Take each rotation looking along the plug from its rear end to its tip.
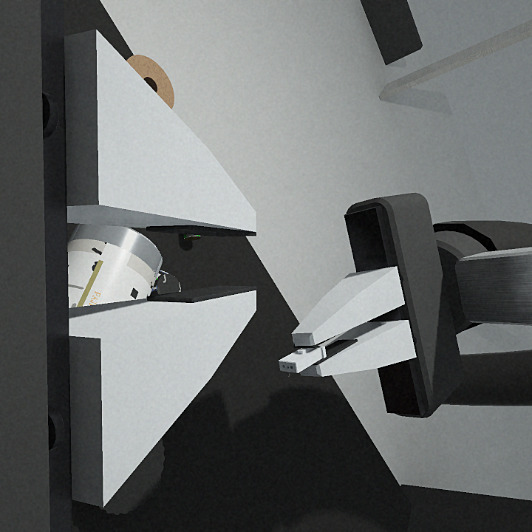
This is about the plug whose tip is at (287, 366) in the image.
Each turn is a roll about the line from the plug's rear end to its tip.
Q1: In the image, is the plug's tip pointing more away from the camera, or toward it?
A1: toward
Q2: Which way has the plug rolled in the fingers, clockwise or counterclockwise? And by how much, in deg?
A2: counterclockwise, 5.6°
